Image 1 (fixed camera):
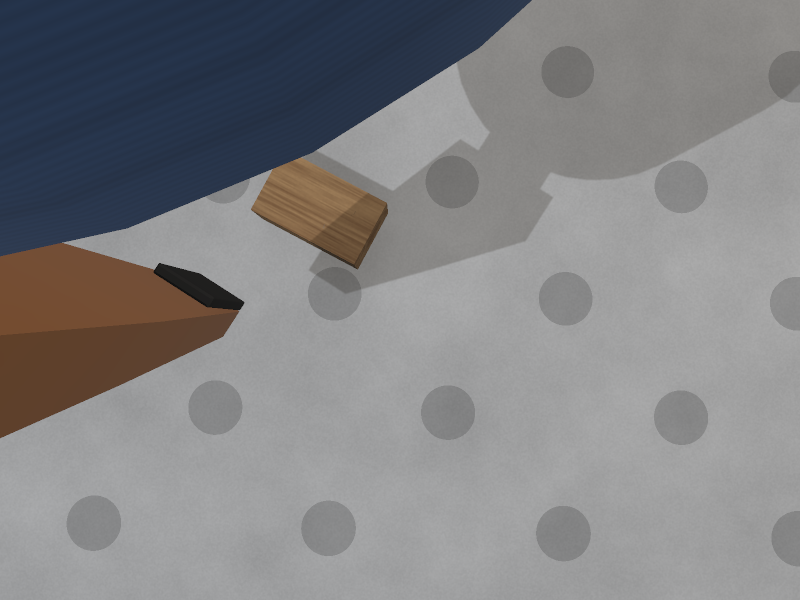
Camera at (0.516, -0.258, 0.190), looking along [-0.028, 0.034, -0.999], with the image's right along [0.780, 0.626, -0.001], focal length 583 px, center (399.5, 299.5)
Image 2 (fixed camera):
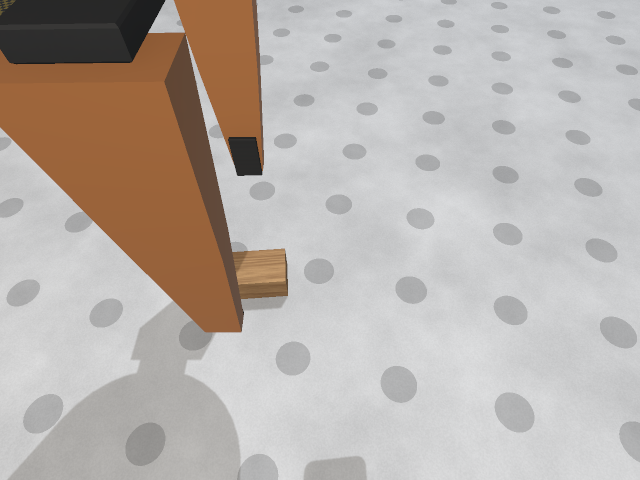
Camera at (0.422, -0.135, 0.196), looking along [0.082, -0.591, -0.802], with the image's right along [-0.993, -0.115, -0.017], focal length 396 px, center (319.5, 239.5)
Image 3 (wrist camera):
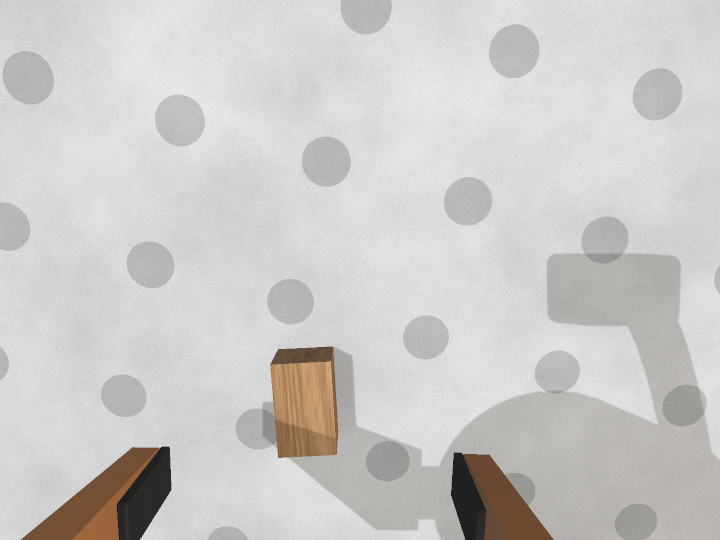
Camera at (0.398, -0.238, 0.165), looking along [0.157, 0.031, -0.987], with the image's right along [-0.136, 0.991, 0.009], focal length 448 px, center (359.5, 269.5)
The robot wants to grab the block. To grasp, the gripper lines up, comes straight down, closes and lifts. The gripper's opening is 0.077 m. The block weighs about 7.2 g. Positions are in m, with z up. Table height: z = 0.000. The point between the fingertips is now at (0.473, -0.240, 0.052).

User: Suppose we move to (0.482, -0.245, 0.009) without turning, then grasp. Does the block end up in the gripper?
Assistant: Yes.

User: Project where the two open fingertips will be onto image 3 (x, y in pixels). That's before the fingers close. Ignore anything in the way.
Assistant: (200, 417) and (408, 422)

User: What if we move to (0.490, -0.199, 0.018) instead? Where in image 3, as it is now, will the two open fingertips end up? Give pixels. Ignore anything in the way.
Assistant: (319, 468) and (534, 473)

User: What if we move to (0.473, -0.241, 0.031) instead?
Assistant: (193, 428) and (434, 433)

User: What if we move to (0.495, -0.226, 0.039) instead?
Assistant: (226, 511) and (472, 516)

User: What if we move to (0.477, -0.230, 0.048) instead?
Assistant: (211, 476) and (479, 481)
